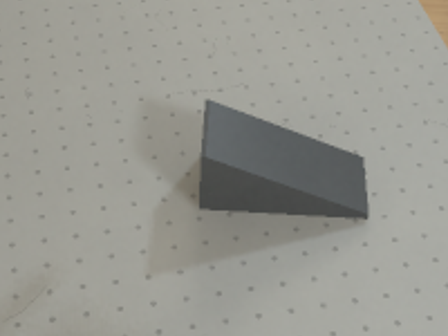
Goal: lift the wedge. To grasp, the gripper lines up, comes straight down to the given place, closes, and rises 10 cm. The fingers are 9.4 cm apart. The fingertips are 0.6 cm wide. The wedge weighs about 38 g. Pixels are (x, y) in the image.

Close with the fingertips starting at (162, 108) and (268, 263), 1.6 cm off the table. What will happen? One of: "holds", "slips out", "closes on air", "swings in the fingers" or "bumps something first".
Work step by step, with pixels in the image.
Way in: clear.
The fingers overlap it by 1.6 cm from their tips.
They meet a corner or a slope.
That's too steep for friction to hold.
Answer: slips out
